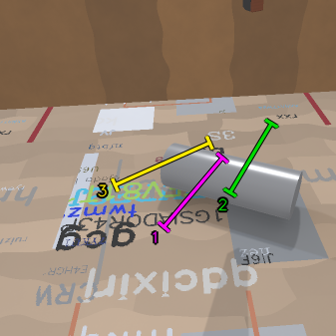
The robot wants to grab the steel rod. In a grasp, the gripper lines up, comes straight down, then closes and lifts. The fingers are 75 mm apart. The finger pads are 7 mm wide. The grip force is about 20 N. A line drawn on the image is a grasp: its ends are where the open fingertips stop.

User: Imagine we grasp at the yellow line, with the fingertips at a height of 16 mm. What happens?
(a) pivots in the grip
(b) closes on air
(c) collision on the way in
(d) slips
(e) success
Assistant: d
